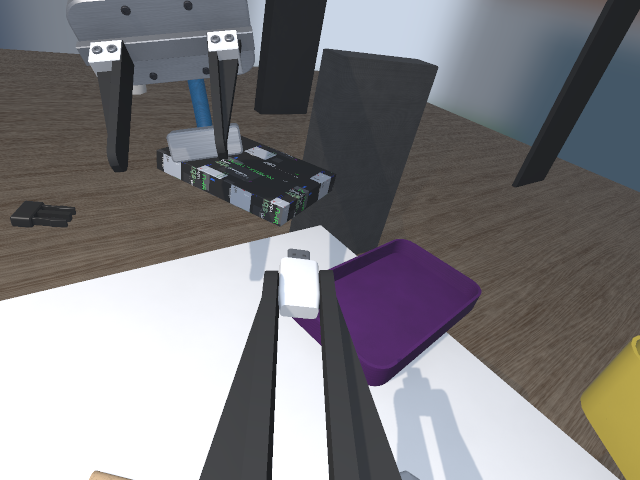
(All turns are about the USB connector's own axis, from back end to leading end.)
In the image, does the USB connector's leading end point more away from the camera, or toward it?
Away
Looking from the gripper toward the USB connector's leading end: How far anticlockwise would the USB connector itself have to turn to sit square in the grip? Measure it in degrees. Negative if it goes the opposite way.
10
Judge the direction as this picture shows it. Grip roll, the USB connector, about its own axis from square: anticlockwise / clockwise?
Clockwise
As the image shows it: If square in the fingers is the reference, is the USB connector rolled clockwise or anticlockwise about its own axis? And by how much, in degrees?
10° clockwise
